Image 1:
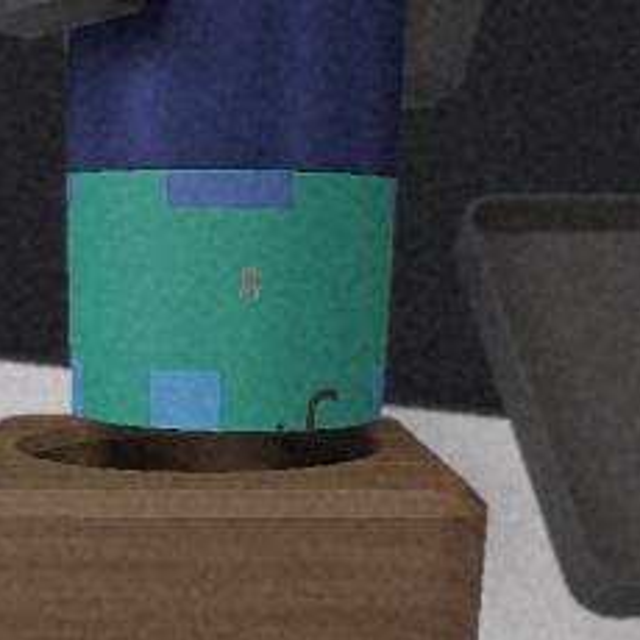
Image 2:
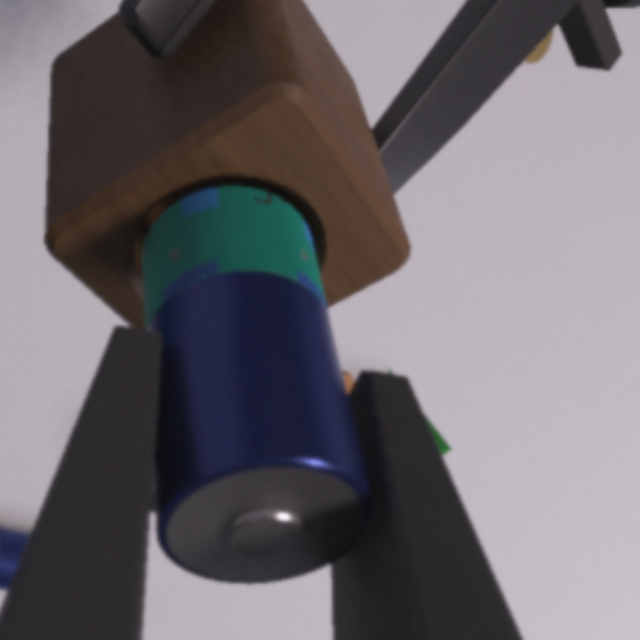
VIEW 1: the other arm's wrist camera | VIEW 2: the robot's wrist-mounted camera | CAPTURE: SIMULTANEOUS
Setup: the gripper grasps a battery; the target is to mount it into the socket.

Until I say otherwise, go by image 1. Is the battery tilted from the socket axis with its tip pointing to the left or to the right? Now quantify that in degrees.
Left, 1°
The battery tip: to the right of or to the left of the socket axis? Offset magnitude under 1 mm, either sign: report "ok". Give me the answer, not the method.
Right
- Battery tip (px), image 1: (225, 415)
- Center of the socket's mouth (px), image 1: (200, 442)
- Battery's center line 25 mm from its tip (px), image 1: (233, 86)
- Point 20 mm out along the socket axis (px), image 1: (200, 191)
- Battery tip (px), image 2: (227, 256)
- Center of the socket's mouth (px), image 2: (227, 258)
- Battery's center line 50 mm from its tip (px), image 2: (265, 529)
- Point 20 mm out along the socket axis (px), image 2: (241, 349)
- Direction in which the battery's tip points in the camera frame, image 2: [-0.11, -0.75, 0.65]
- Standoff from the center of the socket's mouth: 0.0024 m
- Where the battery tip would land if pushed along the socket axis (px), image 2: (225, 245)
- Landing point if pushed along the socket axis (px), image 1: (225, 444)
